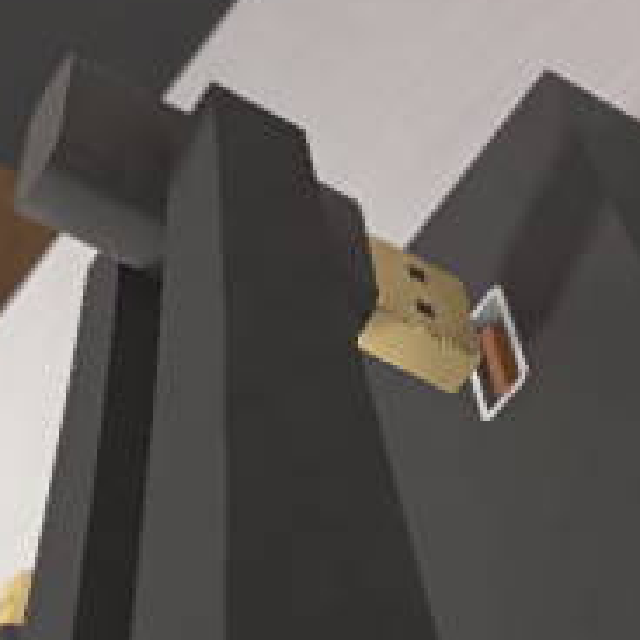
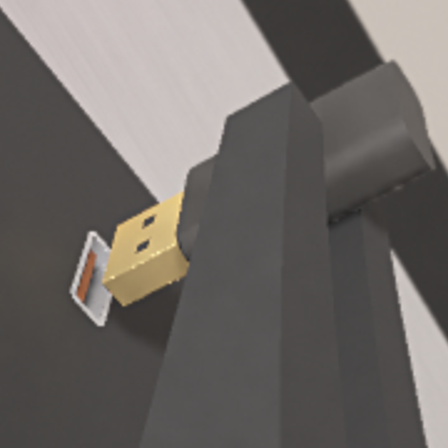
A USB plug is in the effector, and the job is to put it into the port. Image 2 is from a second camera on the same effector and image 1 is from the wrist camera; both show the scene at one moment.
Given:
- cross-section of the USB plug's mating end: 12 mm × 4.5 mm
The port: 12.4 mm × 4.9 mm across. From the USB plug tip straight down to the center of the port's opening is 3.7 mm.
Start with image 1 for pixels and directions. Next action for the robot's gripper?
It's lined up and straight, so slide it straight in.

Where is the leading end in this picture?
(459, 335)

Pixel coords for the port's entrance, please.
(492, 351)

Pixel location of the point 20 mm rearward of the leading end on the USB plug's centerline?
(268, 240)

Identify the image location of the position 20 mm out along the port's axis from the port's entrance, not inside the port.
(304, 257)

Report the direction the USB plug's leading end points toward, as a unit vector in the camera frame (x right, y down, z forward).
[0.86, 0.44, 0.25]

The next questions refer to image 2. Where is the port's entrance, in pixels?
(96, 277)

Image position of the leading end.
(119, 265)

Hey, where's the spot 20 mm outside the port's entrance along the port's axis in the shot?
(228, 207)

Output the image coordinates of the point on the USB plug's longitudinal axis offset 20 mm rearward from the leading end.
(253, 195)

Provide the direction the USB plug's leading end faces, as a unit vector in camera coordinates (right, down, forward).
[-0.85, 0.46, 0.25]

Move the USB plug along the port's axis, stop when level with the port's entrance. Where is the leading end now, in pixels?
(96, 278)

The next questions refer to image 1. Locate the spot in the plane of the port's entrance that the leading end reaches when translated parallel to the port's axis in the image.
(492, 352)
